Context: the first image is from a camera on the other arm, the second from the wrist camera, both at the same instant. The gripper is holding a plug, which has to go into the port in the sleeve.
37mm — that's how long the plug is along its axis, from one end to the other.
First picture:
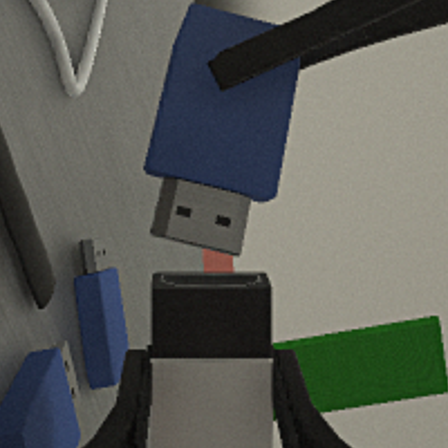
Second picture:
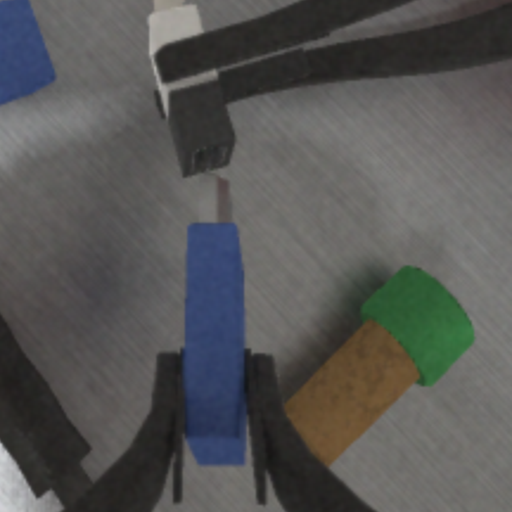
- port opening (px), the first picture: (210, 280)
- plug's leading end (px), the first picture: (195, 245)
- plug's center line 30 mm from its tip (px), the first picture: (234, 60)
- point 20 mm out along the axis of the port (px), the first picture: (209, 146)
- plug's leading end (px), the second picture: (217, 193)
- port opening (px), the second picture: (208, 159)
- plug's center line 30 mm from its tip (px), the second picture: (217, 397)
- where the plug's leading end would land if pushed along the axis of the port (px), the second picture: (208, 162)
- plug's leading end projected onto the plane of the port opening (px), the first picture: (195, 280)
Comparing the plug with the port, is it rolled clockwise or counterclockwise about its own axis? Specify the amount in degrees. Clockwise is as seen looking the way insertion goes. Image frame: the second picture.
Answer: counterclockwise, 6°
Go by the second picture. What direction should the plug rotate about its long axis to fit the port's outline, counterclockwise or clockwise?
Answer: clockwise
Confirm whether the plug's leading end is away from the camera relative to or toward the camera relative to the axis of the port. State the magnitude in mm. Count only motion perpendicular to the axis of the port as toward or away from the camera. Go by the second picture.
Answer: away, 2.3 mm
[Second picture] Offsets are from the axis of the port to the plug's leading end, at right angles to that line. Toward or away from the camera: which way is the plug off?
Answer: Away from the camera
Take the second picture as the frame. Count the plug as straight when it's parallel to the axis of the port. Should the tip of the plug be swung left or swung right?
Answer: It should be swung left.
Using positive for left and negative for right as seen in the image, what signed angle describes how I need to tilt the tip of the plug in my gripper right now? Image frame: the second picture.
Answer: 15°
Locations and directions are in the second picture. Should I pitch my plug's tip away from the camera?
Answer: No.
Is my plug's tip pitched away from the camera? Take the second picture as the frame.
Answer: Yes.
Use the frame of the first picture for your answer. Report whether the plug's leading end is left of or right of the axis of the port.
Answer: left
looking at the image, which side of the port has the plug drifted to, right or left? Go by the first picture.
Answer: left
